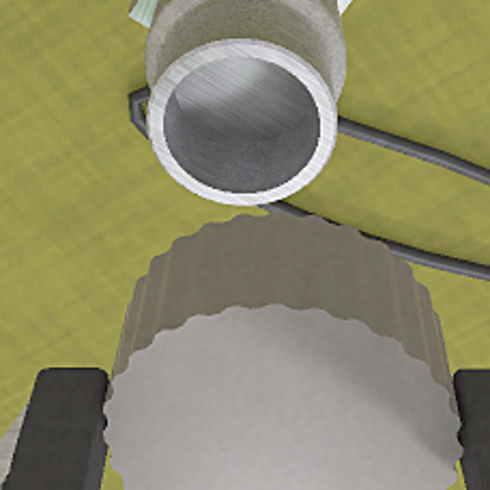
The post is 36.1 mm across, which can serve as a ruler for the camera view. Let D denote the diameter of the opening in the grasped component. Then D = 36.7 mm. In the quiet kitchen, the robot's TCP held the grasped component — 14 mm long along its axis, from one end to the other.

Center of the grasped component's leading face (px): [281, 339]
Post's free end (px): [241, 127]
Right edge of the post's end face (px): [334, 129]
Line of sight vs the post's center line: 34°
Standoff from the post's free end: 47.2 mm
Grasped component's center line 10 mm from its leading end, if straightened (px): [282, 410]
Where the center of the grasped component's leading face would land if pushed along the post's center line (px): [277, 128]
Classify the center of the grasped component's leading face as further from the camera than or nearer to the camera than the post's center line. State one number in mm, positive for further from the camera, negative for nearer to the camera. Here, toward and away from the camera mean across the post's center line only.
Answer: 0.0
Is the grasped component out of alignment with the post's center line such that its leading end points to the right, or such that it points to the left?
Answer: Right
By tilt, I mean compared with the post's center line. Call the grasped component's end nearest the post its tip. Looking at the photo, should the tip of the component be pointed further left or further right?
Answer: It should be pointed further left.
